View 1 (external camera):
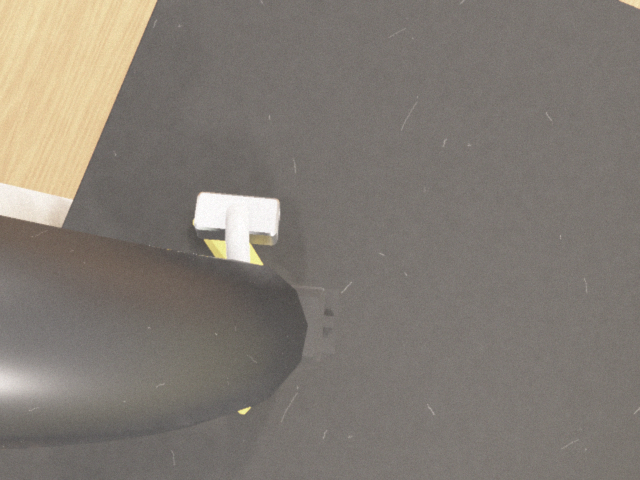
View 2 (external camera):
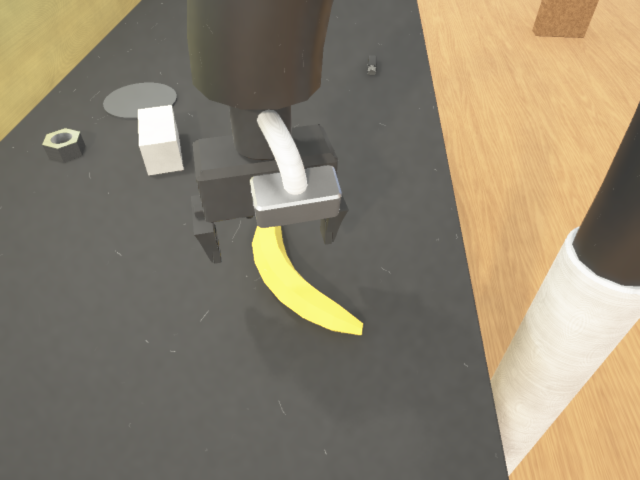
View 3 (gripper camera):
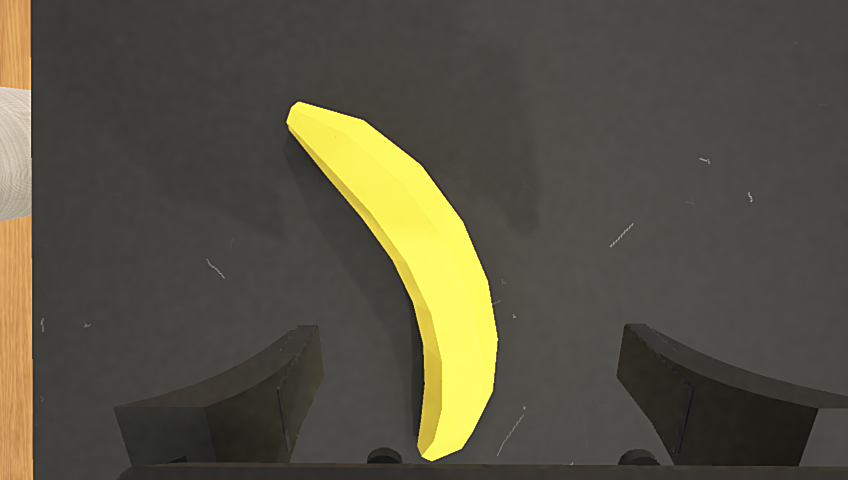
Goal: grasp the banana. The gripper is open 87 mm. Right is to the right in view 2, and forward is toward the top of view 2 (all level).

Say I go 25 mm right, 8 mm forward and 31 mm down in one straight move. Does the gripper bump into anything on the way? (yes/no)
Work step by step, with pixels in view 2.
Path of the gripper's tip: (272, 246) to (303, 264)
Height above the table: 50 mm to 19 mm
Nothing is in the way.
Answer: no
